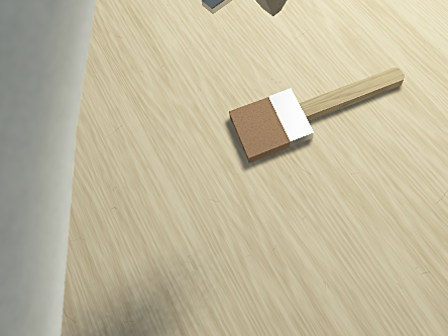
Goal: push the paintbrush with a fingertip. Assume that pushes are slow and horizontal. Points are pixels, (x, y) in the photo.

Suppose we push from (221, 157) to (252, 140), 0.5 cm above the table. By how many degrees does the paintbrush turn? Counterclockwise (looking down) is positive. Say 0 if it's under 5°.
0
